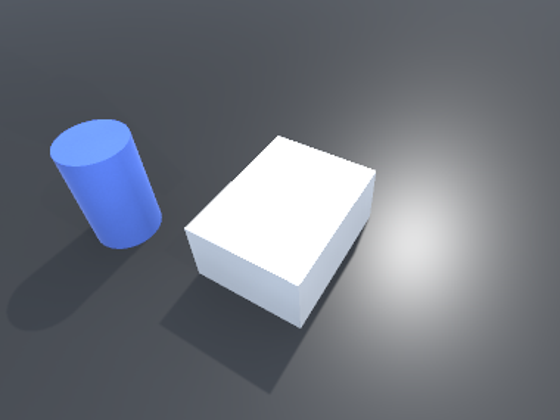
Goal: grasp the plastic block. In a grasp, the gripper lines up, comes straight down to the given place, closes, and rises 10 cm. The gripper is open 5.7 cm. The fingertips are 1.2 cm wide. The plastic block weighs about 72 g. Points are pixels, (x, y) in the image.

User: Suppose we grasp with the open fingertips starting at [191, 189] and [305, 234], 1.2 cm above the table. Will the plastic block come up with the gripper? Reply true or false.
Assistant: false
